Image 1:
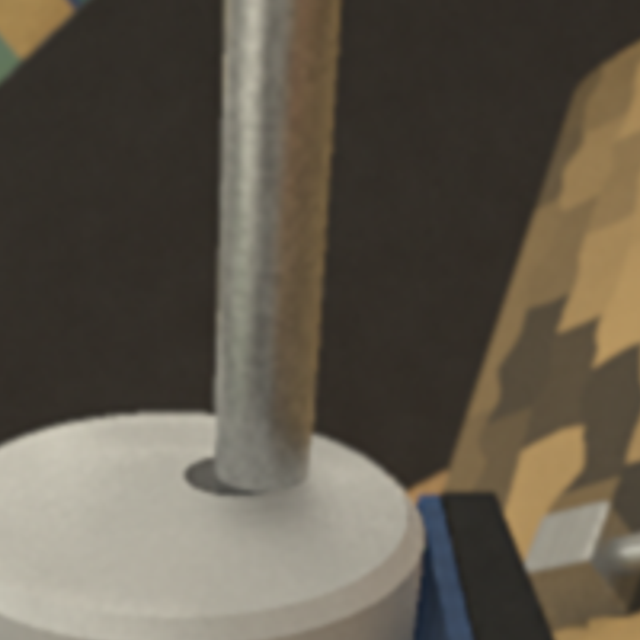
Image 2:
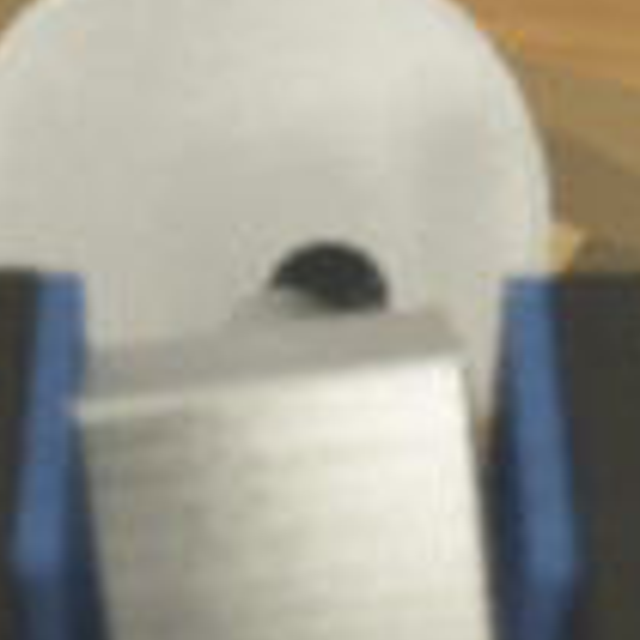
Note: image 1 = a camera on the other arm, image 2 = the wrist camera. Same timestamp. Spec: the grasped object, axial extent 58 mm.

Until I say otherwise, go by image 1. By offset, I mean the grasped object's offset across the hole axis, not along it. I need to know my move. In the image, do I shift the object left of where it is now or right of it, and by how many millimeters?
Left of it, 2.2 mm

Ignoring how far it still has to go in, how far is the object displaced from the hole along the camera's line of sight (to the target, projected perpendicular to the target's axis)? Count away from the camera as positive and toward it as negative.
-3.0 mm

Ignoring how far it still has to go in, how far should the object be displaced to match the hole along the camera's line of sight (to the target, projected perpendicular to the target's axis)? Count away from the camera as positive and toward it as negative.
+3.0 mm
